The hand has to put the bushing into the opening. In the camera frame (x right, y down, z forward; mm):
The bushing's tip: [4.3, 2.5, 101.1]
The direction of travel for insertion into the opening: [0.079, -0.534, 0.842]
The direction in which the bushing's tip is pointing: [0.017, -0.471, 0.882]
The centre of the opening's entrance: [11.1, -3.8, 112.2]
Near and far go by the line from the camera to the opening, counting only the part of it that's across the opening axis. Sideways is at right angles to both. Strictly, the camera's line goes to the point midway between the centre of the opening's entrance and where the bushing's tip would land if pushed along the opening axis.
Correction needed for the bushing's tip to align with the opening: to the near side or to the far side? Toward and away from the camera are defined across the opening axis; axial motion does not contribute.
far side
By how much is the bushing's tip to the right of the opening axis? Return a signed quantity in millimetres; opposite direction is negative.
-5.7
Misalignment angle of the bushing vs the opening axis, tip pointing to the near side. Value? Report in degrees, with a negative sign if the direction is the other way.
-4
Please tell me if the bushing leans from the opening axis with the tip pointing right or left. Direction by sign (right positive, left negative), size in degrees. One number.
-4
